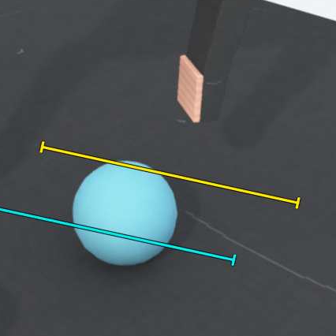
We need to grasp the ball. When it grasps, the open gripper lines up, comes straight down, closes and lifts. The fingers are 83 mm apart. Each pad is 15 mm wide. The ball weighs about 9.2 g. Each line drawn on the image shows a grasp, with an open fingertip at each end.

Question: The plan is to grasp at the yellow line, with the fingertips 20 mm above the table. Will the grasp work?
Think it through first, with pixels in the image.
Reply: Open fingertips: [42, 147] and [297, 202]
Way in: clear.
The fingers overlap it by 6 mm from their tips.
They only catch its edge, so the first finger pushes it aside.
Answer: No
